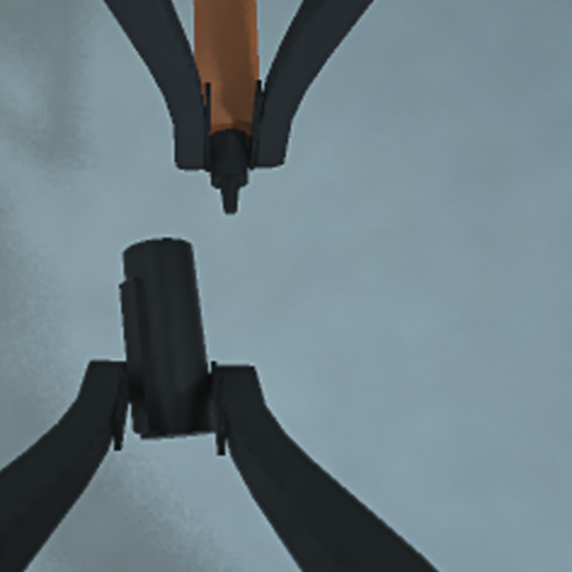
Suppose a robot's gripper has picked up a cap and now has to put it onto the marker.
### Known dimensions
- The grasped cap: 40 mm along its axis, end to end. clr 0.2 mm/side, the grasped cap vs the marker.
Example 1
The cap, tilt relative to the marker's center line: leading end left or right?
Left
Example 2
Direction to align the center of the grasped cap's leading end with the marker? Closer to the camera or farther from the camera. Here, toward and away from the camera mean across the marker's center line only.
Farther
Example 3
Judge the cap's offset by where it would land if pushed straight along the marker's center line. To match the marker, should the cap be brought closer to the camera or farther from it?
Farther
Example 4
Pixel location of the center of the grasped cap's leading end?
x=157, y=250
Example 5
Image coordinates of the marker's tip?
x=230, y=212
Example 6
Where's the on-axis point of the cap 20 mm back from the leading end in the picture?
x=167, y=340
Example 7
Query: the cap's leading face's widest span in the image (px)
71
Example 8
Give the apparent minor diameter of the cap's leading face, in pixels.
23
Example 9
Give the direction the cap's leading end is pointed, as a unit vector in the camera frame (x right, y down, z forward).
[-0.09, -0.96, 0.28]
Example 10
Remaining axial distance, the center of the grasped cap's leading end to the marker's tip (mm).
19.0 mm
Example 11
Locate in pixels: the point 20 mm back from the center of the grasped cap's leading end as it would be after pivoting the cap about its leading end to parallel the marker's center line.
x=156, y=340
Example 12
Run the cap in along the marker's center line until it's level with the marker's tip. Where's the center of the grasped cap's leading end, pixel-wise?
x=157, y=170
